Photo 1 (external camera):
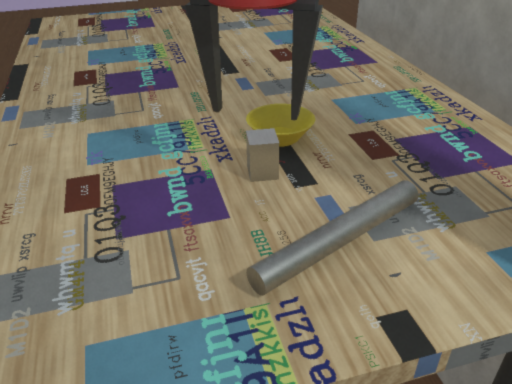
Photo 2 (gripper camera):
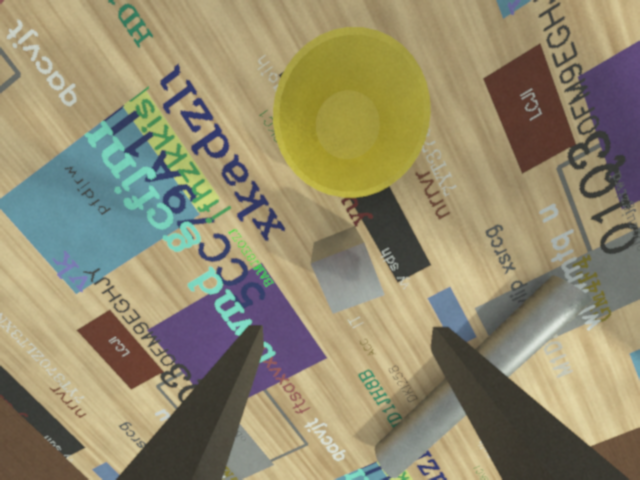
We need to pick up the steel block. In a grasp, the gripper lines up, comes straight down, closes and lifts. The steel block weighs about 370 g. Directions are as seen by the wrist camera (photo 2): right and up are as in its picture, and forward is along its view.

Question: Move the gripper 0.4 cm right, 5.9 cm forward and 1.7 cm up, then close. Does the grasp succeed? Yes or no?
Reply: Yes
